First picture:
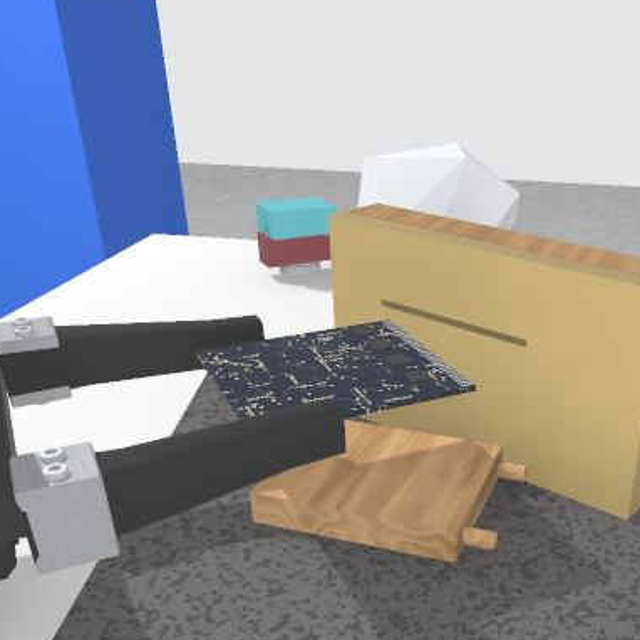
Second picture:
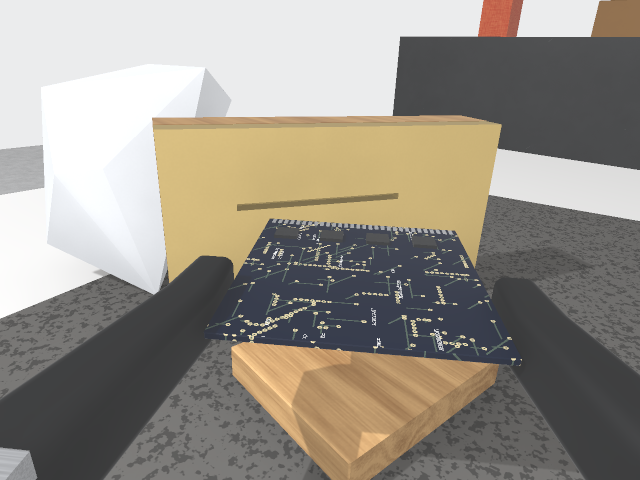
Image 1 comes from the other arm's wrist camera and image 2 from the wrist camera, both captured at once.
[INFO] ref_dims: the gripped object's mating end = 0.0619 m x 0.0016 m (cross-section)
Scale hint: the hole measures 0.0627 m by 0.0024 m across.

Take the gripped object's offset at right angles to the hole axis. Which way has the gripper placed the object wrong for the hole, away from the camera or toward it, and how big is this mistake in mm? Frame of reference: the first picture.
Toward the camera, 4.0 mm.

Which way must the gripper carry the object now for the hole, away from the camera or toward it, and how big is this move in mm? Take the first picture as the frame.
Away from the camera, 4.0 mm.

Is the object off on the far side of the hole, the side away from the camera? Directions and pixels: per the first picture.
No

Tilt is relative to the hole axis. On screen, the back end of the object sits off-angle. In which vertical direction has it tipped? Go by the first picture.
Up

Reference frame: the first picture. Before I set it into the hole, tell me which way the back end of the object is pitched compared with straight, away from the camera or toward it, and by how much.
Away from the camera by 21.6°

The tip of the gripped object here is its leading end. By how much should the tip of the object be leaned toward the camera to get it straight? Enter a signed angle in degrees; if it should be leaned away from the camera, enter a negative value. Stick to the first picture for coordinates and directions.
-21.6°

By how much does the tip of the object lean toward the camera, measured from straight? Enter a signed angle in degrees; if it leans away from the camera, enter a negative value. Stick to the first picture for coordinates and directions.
21.6°

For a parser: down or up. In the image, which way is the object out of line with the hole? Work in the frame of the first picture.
down
